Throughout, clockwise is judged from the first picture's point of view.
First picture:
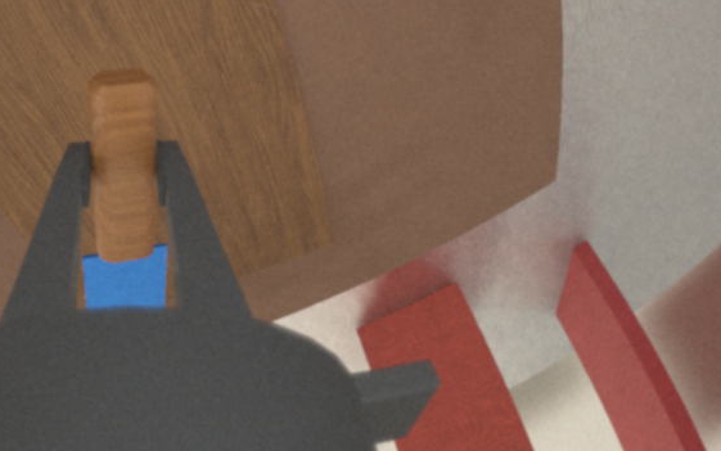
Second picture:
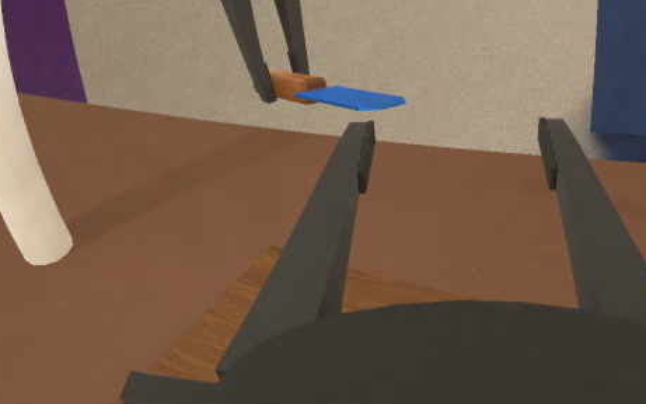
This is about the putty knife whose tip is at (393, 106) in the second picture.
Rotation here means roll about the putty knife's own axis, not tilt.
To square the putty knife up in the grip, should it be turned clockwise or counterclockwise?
clockwise
